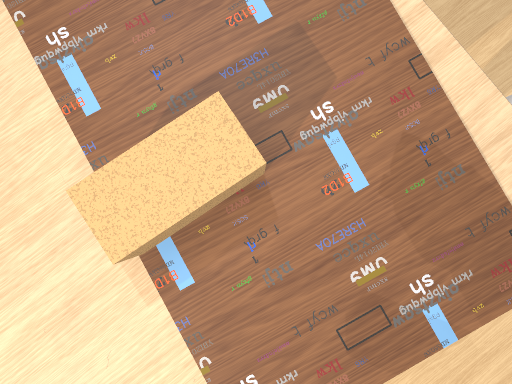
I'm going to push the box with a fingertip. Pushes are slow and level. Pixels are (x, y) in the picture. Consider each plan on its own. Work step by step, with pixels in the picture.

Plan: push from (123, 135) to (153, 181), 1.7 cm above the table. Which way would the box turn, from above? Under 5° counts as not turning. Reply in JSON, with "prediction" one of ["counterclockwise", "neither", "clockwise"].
Center of mass: (176, 181)
Looking along the push, its line passes 1.8 cm right of the center of mass.
Pushing on the right turns it counterclockwise.
Answer: {"prediction": "counterclockwise"}

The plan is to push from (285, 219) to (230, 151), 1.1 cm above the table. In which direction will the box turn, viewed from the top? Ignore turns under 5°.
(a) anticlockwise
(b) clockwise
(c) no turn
Center of mass: (176, 181)
Looking along the push, its line passes 4.7 cm right of the center of mass.
Pushing on the right turns it counterclockwise.
Answer: a
